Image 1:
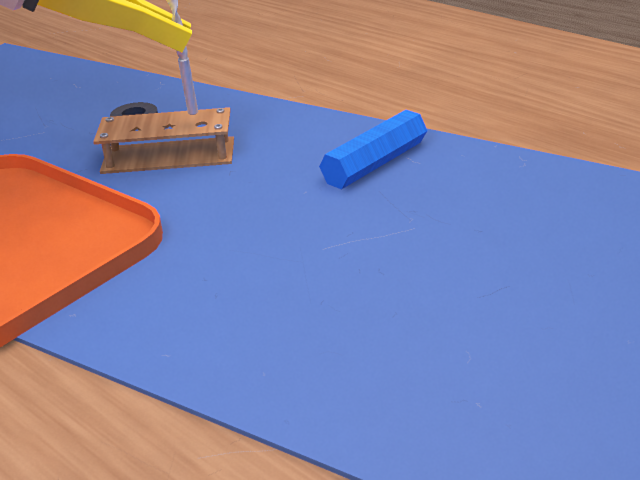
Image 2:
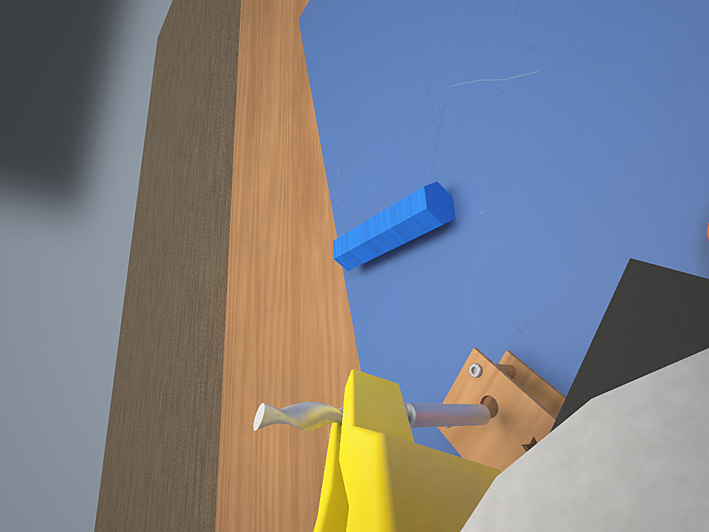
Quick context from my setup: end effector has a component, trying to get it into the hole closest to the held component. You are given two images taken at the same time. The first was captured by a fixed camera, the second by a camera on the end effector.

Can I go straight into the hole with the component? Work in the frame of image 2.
Not yet. Tilt the component's tail end 3° to the far side, pivoting on its leading end. Move the component 2.3 mm toward the top of the picture and 3.0 mm to the far side. Then slide it straight in.

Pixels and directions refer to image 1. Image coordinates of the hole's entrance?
x=201, y=124

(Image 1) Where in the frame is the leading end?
x=193, y=113

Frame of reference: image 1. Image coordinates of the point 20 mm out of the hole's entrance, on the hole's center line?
x=196, y=92

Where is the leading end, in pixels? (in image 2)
x=482, y=414

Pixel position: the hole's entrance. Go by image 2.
x=488, y=406

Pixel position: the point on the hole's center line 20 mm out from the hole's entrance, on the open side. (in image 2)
x=448, y=408

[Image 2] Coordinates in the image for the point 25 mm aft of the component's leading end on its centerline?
x=430, y=415

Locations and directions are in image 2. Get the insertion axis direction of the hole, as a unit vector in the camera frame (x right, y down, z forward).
[0.79, 0.16, 0.59]

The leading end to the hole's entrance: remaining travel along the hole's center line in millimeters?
7.8 mm

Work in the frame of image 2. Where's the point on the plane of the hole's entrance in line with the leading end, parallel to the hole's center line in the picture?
x=497, y=413

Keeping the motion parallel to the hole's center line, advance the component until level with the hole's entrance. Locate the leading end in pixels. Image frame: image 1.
x=195, y=125

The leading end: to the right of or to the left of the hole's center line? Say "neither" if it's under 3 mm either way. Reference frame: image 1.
left

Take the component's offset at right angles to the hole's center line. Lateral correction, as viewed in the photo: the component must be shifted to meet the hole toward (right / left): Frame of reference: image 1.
Right
